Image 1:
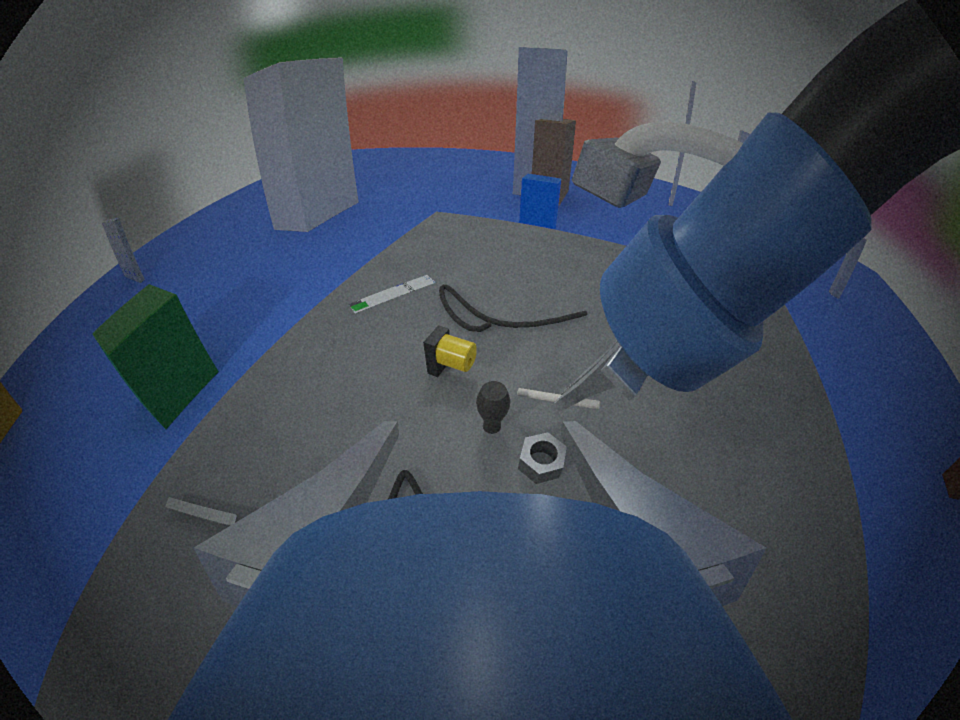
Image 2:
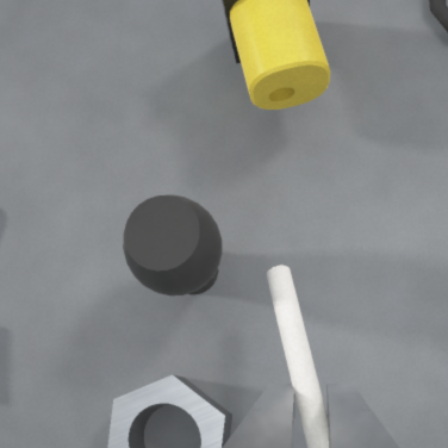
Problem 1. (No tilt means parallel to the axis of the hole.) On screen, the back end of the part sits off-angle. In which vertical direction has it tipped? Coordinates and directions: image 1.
Up

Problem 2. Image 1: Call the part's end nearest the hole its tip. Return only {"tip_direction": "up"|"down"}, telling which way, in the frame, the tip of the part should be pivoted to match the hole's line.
{"tip_direction": "up"}

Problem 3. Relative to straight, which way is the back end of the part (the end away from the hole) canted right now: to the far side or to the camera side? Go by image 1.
Camera side

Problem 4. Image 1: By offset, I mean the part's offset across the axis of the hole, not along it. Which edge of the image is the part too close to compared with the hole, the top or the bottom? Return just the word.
bottom

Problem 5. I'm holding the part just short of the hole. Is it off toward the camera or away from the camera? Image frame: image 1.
It's off toward the camera.
